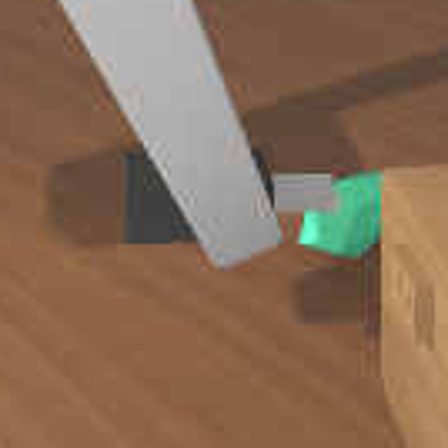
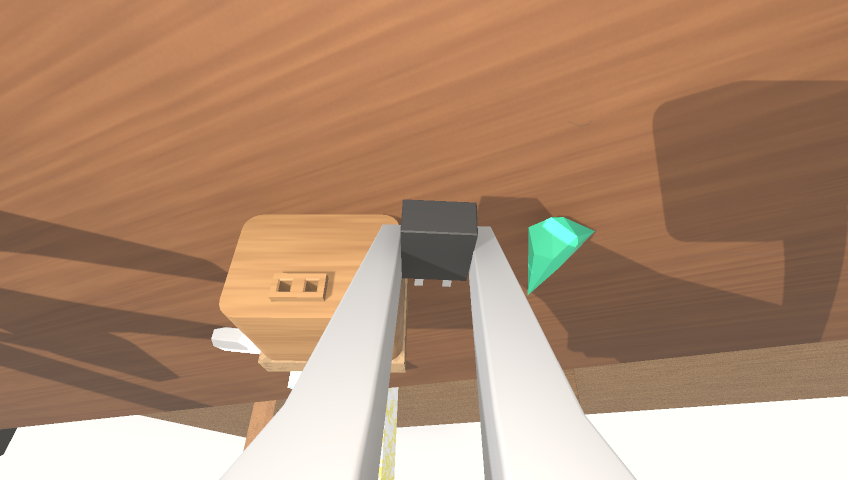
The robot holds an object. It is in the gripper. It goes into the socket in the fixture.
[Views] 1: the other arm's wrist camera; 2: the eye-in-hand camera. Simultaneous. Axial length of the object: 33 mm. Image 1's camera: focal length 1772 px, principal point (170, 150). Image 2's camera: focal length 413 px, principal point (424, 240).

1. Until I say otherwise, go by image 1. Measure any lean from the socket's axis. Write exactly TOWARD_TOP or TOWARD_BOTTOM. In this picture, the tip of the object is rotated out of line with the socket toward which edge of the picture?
TOWARD_BOTTOM

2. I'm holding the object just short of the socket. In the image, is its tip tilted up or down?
Down

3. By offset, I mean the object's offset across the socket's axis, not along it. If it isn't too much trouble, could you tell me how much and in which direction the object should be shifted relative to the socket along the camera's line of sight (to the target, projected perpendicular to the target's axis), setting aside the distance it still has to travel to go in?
37.1 mm toward the camera

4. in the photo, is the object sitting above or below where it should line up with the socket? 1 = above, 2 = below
1

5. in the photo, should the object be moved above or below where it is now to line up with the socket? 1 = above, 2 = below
2

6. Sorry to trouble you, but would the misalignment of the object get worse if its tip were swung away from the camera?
No
